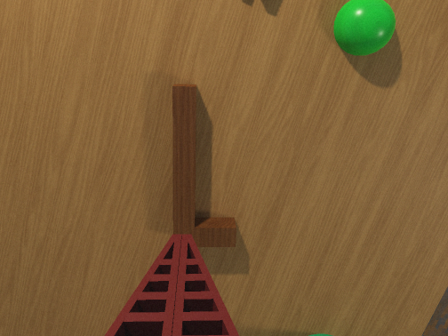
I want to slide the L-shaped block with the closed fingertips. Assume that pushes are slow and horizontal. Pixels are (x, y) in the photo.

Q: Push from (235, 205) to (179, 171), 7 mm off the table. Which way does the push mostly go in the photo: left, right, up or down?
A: left

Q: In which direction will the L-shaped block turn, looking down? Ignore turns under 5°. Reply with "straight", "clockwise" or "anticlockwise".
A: straight
